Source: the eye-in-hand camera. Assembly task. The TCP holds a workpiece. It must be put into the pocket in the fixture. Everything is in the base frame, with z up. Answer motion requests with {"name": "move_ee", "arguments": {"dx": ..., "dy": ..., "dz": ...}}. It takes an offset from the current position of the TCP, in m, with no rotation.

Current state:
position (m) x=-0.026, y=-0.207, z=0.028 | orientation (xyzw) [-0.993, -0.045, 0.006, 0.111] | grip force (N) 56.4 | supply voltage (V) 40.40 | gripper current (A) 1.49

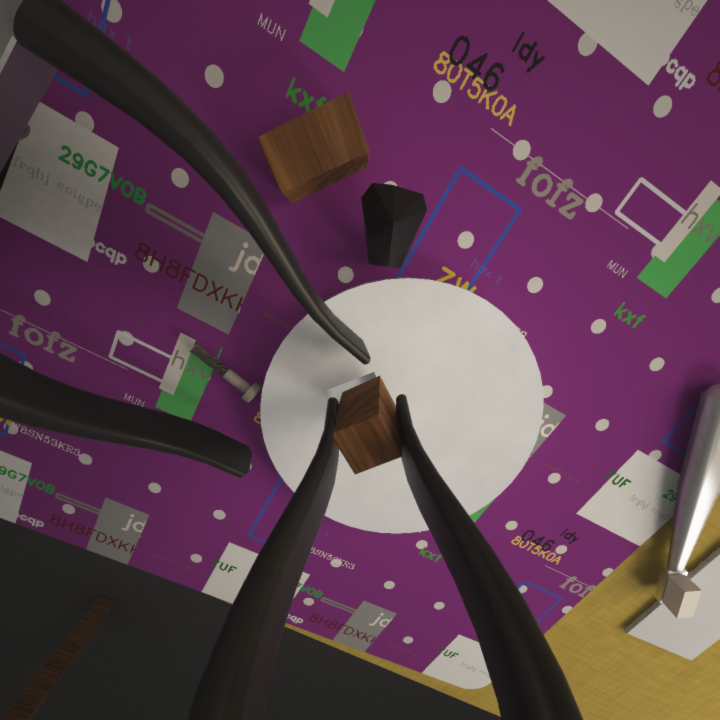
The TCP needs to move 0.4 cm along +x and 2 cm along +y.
{"name": "move_ee", "arguments": {"dx": 0.004, "dy": 0.020, "dz": 0.000}}
